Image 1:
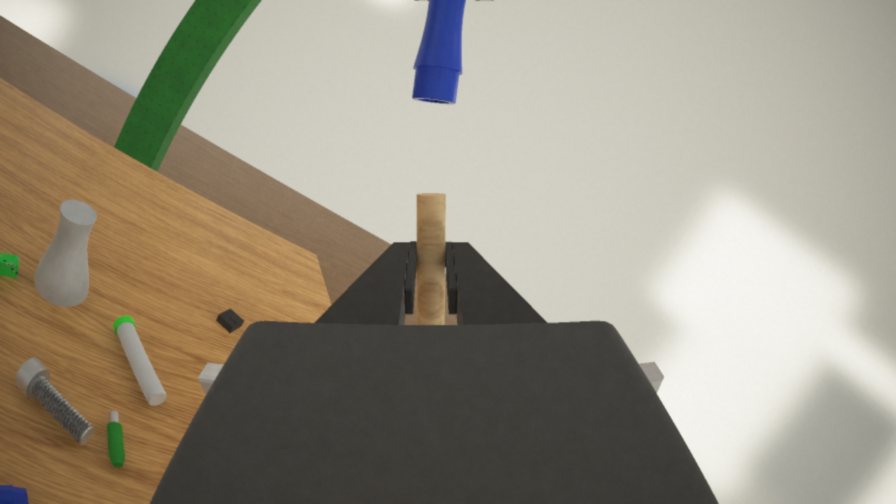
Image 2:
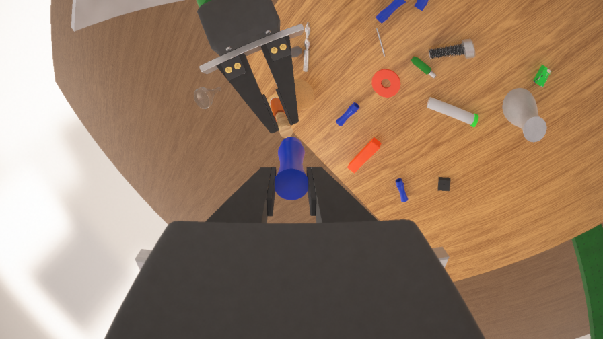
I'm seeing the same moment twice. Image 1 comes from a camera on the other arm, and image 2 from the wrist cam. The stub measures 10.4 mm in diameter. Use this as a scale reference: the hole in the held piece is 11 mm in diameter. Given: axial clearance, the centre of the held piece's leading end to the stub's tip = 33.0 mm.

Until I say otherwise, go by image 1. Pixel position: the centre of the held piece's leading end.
(433, 101)
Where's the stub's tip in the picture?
(431, 194)
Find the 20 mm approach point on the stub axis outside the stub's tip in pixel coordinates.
(431, 137)
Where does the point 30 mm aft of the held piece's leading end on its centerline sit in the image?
(444, 21)
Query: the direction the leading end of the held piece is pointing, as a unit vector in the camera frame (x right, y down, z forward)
[-0.12, 0.95, 0.28]
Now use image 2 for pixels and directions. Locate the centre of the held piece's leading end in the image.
(291, 147)
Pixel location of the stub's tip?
(286, 131)
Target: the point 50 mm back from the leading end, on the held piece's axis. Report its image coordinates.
(291, 179)
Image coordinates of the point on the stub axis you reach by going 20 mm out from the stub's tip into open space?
(289, 139)
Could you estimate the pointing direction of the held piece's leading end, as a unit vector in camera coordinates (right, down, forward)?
[-0.04, -0.41, 0.91]
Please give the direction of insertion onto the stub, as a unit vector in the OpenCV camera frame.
[-0.16, -0.41, 0.90]
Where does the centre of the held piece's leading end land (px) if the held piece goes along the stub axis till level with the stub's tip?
(286, 133)
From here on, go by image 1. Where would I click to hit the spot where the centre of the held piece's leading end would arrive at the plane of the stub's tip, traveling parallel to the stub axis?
(432, 193)
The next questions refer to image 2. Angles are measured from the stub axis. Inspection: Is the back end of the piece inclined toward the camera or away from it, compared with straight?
The back end is inclined 2.7° toward the camera.
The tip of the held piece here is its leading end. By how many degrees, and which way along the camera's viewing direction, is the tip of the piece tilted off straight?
2.7° away from the camera
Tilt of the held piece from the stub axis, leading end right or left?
Right
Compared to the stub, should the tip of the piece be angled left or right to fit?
Left.
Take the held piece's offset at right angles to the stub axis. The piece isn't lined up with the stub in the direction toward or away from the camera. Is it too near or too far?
Too far
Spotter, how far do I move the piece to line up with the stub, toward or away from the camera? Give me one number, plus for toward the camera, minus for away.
+1.6 mm
